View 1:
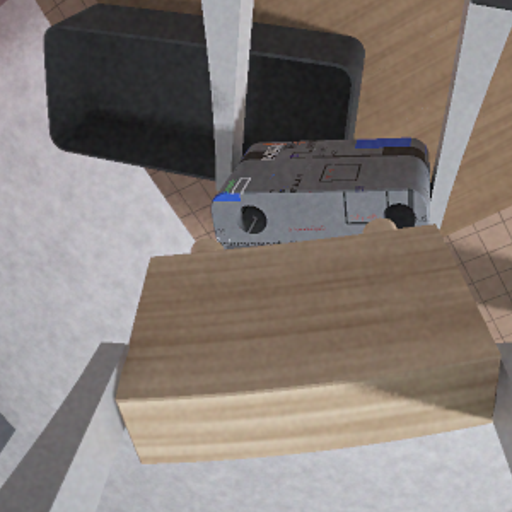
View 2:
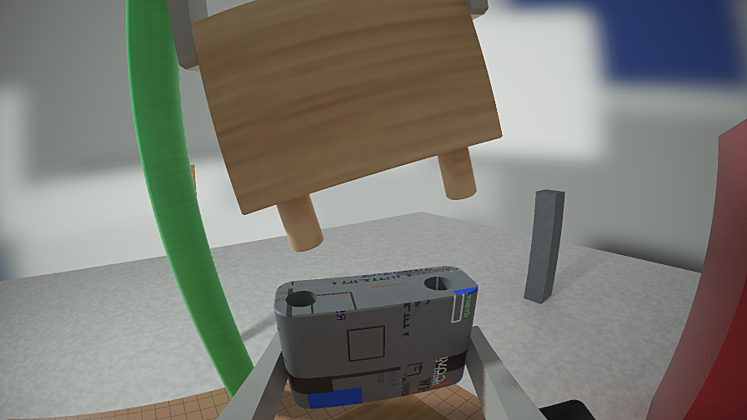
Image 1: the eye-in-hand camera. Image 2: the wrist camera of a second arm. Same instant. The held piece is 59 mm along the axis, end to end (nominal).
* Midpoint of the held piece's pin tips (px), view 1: (293, 242)
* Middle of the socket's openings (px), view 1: (323, 219)
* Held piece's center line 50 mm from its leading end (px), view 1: (309, 383)
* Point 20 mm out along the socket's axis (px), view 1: (311, 256)
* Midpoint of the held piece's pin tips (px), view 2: (388, 219)
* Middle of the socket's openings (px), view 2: (372, 292)
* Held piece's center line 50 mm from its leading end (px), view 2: (335, 29)
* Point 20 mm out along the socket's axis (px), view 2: (372, 228)
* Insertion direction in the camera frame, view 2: [0.01, 0.97, 0.25]
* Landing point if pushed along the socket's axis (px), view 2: (387, 301)
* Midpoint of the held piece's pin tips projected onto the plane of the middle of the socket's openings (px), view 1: (310, 199)
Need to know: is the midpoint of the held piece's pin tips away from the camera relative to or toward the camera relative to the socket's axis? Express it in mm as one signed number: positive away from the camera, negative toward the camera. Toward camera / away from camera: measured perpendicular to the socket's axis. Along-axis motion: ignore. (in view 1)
-4.8
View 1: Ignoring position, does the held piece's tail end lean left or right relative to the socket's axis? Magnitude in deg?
Right, 14°
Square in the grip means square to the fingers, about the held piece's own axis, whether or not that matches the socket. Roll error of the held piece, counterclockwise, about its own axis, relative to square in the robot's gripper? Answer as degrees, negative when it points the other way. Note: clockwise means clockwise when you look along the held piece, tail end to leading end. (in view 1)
5
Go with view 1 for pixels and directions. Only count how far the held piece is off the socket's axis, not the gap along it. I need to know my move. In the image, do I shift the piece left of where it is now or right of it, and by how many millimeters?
Right of it, 5.3 mm
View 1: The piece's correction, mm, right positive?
5.3 mm
